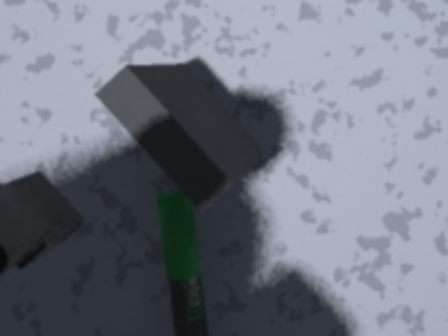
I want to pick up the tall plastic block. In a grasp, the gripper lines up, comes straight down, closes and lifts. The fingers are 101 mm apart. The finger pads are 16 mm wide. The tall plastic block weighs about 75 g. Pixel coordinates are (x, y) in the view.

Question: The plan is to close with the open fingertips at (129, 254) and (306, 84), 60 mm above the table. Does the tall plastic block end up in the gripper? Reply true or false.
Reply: true
